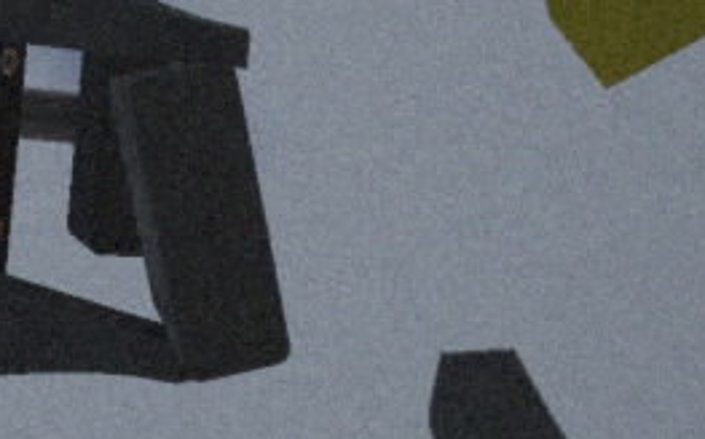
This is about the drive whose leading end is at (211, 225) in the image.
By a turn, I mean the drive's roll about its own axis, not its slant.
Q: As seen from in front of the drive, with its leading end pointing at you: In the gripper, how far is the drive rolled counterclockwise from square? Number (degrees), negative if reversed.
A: +17

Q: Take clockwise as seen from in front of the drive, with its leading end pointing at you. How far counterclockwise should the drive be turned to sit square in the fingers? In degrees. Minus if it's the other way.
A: -17

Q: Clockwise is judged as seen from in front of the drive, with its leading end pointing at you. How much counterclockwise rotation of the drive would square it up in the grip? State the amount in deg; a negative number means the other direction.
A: -17

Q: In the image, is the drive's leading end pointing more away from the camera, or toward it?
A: toward

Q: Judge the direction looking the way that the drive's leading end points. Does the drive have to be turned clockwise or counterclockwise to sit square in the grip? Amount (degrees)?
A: 17 degrees counterclockwise
